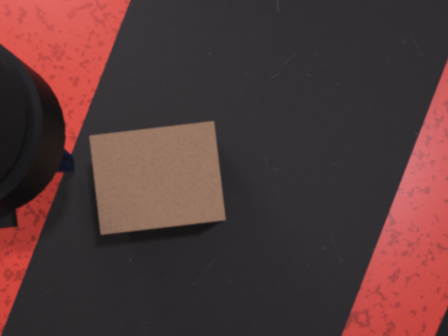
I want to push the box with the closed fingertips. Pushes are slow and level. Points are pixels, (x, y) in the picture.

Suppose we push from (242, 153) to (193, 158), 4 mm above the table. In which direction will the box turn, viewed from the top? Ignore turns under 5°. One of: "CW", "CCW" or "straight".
CCW
